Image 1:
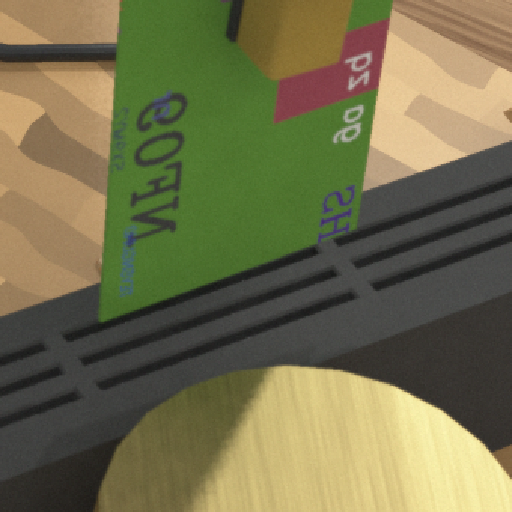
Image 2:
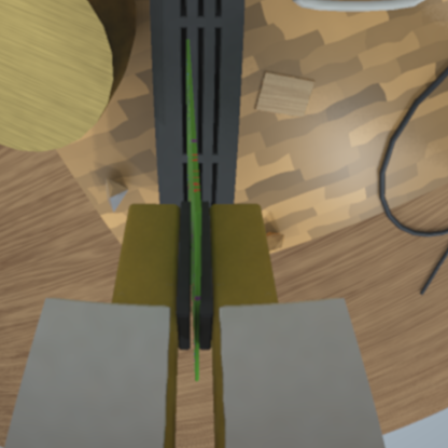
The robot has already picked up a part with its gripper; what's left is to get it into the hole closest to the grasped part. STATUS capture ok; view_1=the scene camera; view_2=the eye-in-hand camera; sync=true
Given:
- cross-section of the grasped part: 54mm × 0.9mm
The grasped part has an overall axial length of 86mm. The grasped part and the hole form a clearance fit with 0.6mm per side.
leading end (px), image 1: (229, 274)
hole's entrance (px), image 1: (229, 338)
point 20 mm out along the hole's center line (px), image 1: (242, 262)
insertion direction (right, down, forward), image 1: [-0.05, 0.73, 0.68]
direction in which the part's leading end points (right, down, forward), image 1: [-0.02, 0.75, 0.67]
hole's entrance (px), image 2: (184, 95)
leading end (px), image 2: (188, 112)
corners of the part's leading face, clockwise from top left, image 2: (186, 43), (189, 43), (190, 171), (187, 171)
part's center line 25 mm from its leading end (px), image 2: (189, 148)
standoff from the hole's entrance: 15 mm
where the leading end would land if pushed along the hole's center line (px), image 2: (189, 93)
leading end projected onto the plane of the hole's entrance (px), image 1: (220, 332)
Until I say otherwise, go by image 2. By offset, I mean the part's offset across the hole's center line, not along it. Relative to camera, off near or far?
Near
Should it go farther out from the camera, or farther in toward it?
Farther out from the camera, 1 mm.
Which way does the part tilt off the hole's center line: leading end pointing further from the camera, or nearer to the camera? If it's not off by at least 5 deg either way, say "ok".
ok
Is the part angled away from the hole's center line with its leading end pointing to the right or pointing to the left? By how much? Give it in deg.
left, 2 deg
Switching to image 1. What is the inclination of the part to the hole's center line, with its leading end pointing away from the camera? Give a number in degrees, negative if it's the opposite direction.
-1
